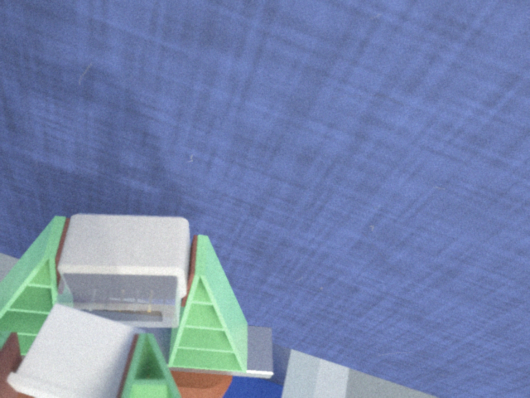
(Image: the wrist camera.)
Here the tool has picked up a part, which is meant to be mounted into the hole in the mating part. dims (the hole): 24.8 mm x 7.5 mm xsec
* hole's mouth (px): [118, 315]
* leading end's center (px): [101, 321]
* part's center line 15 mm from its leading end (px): [73, 378]
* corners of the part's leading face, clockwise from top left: [54, 302], [145, 330], [147, 340], [59, 313]
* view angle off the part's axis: 71.5 degrees
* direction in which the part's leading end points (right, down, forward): [0.25, -0.76, 0.60]
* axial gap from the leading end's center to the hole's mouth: 9 mm
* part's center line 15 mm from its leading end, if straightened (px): [90, 381]
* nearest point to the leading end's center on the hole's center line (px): [113, 345]

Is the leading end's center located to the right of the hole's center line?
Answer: no

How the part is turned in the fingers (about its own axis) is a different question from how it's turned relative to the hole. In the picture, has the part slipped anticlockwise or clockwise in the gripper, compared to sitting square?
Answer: clockwise

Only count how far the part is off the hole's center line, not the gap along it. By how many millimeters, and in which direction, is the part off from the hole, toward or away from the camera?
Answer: 15 mm toward the camera

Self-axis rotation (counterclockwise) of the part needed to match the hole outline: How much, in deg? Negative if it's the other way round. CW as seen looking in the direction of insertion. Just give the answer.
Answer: 3.5

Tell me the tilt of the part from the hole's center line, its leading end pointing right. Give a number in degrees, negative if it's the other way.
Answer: 15.0

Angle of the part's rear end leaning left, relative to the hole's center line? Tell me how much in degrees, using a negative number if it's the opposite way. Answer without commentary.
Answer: 15.0
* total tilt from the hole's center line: 15.5 degrees
